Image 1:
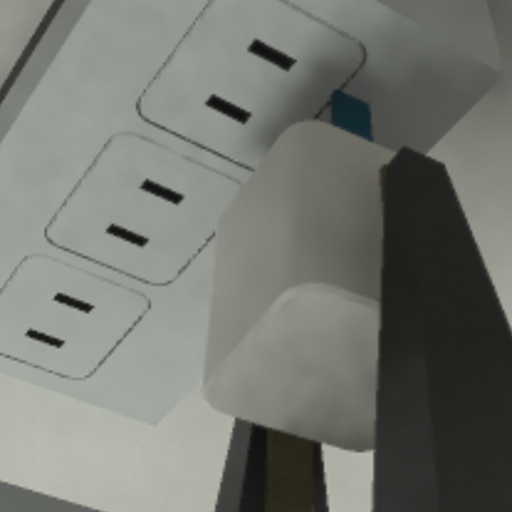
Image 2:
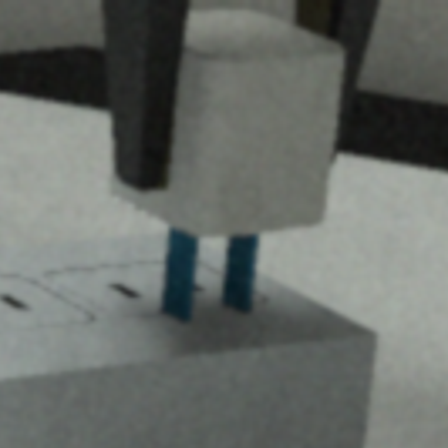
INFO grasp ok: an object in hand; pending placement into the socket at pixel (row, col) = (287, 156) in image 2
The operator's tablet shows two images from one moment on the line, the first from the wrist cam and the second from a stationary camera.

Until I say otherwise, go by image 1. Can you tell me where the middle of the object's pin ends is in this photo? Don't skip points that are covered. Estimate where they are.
(329, 124)
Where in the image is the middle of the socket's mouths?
(249, 82)
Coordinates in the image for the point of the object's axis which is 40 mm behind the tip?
(337, 333)
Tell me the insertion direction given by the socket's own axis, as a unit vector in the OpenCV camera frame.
[-0.02, -0.62, 0.78]
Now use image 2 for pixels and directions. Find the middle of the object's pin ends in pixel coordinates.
(206, 313)
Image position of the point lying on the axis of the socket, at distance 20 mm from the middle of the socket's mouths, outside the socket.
(166, 171)
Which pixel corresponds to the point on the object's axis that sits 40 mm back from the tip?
(230, 74)
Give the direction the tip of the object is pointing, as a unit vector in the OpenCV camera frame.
[-0.13, 0.88, 0.45]
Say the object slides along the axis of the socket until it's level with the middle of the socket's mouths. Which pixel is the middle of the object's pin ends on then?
(205, 314)
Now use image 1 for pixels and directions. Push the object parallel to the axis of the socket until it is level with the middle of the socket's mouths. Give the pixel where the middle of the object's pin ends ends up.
(329, 124)
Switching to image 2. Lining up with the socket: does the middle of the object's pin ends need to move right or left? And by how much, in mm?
left, 8.6 mm
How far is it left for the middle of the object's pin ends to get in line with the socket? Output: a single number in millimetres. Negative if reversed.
8.6
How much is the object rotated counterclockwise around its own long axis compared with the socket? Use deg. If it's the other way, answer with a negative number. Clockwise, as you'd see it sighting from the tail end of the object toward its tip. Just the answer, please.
3.9
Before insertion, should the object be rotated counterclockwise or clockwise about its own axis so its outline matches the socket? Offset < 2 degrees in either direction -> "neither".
clockwise
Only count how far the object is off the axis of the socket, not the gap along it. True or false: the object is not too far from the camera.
True
